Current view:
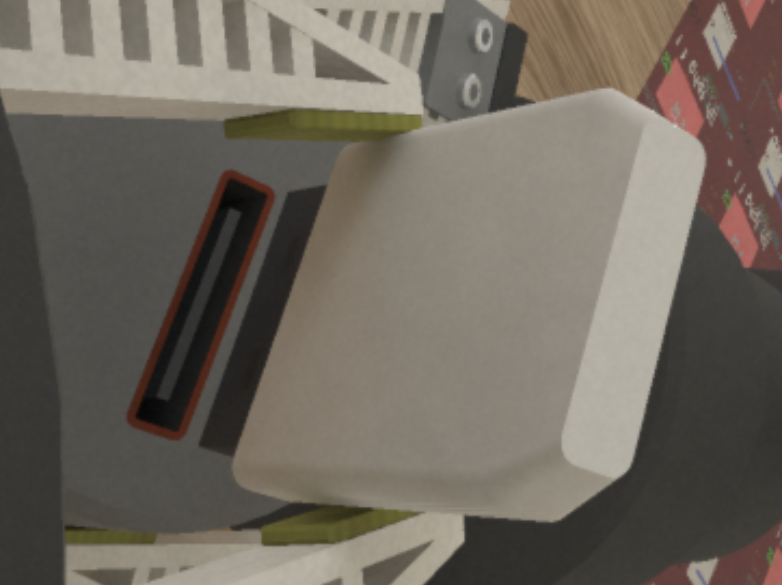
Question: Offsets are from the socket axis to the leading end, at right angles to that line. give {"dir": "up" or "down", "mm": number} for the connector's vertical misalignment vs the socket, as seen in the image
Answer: {"dir": "down", "mm": 2.4}

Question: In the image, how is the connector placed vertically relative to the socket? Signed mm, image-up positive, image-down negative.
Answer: -2.4 mm

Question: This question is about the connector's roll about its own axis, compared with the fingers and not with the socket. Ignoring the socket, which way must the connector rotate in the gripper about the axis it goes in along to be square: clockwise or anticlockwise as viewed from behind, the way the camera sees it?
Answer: anticlockwise

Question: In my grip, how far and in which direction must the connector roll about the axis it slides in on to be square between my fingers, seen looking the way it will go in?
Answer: 26° counterclockwise

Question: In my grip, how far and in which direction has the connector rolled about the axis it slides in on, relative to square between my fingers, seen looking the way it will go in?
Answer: 26° clockwise
